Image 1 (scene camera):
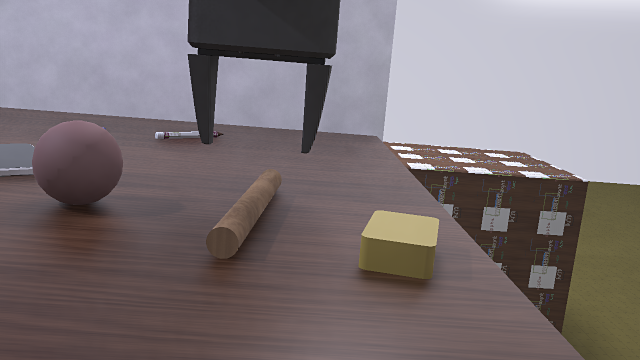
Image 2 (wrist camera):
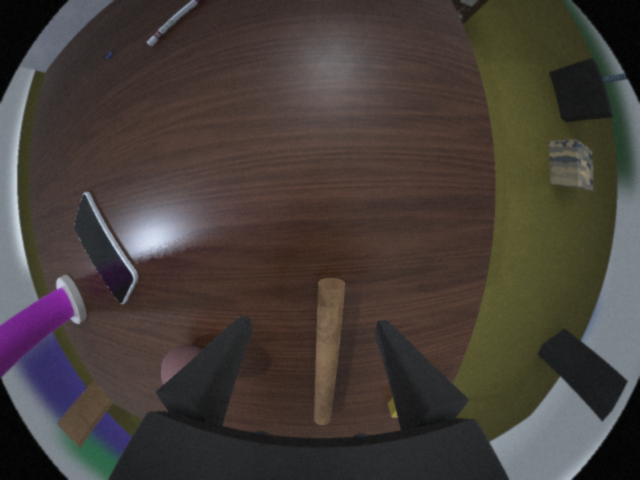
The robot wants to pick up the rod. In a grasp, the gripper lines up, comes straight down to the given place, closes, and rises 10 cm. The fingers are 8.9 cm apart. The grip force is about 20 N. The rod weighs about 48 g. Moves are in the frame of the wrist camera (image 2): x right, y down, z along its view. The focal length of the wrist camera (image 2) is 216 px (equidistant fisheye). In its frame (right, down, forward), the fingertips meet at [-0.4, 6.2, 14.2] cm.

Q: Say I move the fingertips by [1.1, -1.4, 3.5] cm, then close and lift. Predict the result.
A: It's held firmly, and lifts cleanly.
